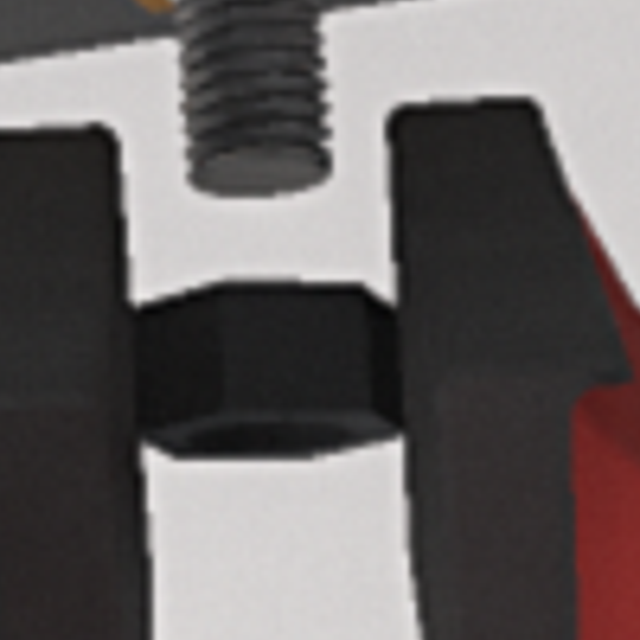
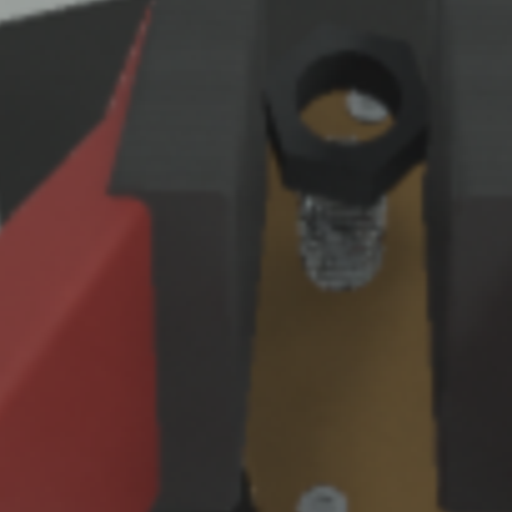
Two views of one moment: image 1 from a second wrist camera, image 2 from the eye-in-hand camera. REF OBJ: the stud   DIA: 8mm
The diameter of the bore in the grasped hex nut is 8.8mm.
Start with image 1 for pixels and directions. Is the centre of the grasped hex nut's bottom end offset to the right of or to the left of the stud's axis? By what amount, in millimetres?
0 mm

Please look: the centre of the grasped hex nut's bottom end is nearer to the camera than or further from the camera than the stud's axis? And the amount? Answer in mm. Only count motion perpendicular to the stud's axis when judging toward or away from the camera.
0 mm
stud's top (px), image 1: (260, 180)
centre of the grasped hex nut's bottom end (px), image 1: (264, 306)
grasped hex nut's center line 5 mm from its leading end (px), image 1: (268, 402)
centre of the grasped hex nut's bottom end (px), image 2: (345, 137)
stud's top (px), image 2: (342, 174)
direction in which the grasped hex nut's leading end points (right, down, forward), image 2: [-0.04, 0.52, 0.85]
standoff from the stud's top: 7 mm
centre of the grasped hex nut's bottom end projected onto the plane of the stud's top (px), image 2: (344, 173)
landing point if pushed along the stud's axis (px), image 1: (256, 180)
